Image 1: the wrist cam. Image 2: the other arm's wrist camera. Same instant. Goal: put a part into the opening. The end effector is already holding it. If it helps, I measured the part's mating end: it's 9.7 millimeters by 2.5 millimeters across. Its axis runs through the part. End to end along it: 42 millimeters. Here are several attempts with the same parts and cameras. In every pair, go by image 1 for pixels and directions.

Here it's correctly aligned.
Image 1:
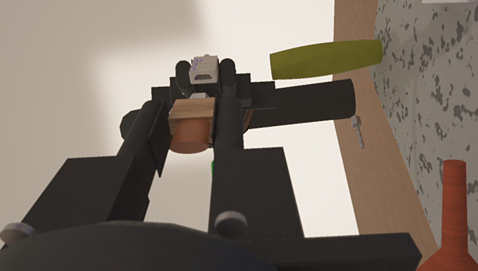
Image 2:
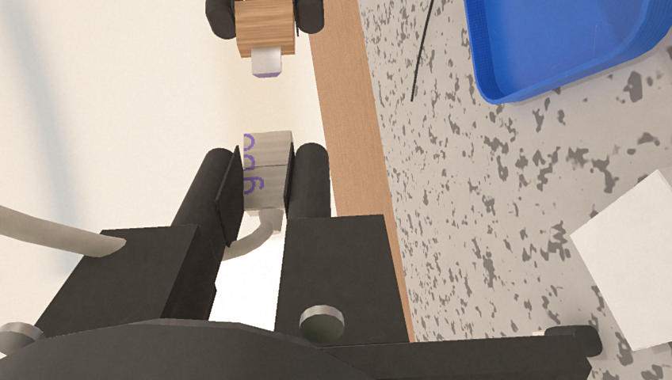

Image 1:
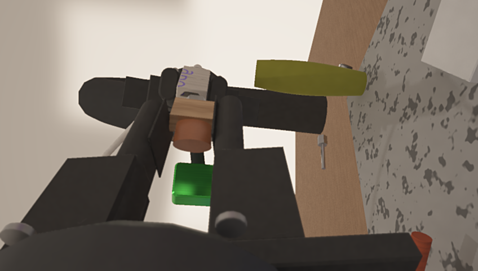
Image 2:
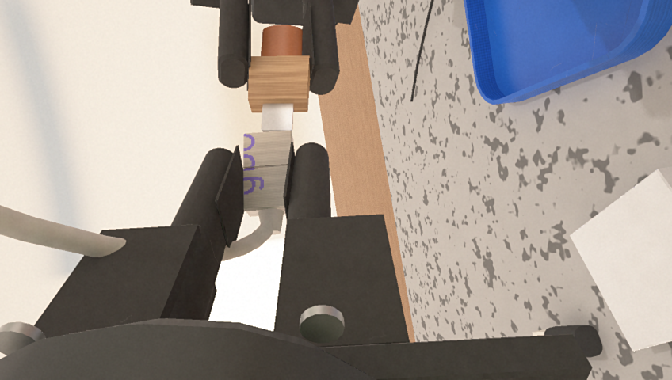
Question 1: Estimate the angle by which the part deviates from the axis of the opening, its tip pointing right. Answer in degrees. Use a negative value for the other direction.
-3

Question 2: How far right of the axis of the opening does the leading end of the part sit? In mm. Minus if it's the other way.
+2.5

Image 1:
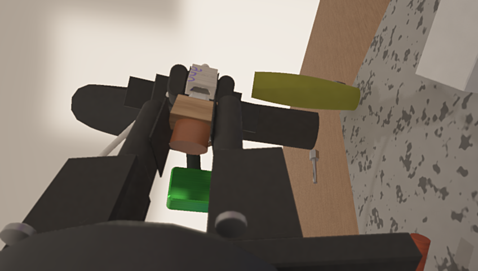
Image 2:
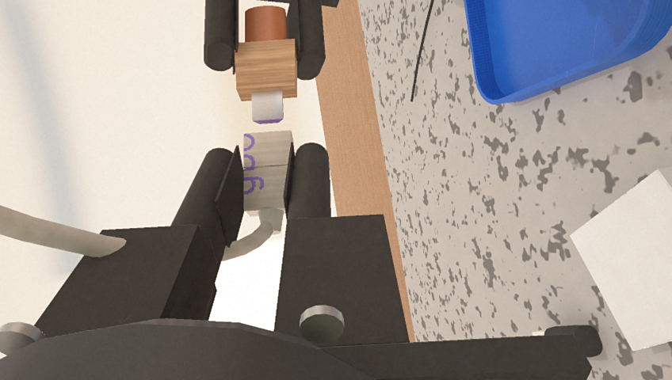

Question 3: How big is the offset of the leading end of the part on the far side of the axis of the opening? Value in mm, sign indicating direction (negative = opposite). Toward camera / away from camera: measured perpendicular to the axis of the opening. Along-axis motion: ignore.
+0.2

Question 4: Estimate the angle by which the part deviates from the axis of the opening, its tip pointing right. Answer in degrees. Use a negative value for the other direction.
0

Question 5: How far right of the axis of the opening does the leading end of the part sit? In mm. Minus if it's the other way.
0.0

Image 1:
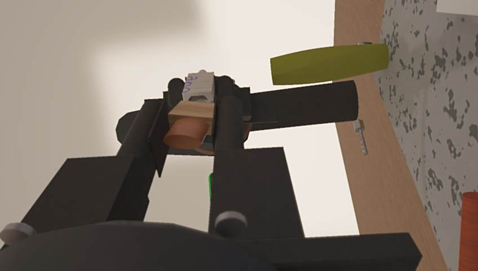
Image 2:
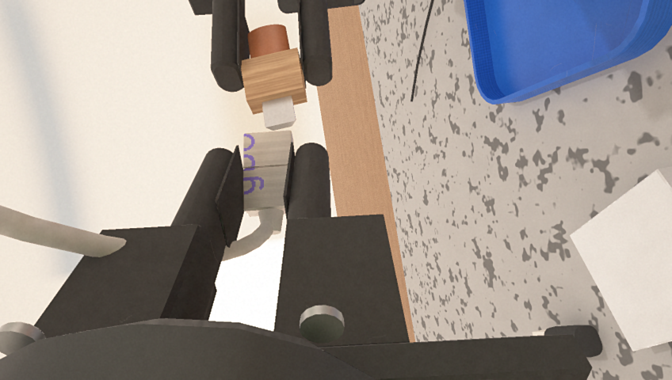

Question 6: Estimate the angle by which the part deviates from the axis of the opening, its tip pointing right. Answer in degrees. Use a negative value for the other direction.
+9

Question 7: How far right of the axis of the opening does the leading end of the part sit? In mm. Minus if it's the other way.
+4.0

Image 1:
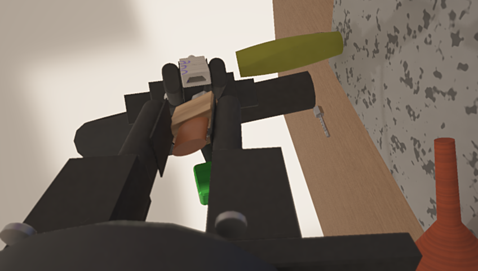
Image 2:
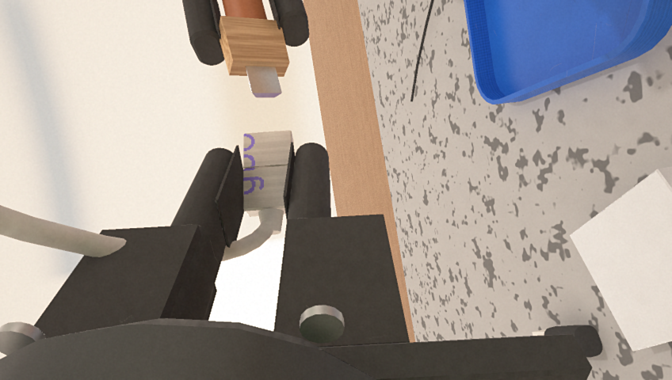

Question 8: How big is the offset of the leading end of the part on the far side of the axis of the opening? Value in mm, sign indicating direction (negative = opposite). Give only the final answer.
+2.7

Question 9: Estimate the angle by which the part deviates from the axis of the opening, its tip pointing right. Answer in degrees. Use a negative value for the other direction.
+11

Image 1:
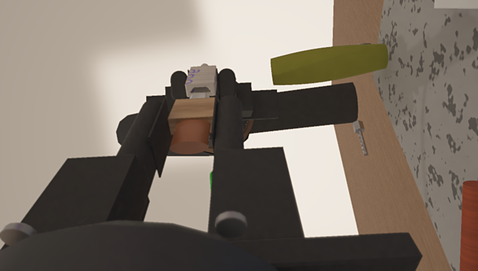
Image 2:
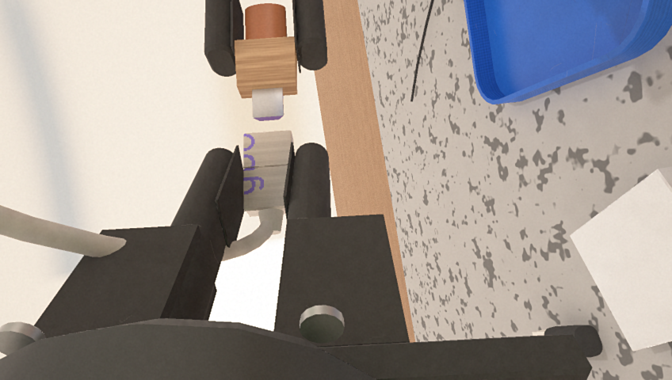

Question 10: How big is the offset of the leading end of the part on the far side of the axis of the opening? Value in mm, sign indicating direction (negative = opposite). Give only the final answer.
-0.2

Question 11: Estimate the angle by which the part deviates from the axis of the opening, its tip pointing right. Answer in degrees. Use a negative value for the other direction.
0

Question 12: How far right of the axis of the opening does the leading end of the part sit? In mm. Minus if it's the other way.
0.0
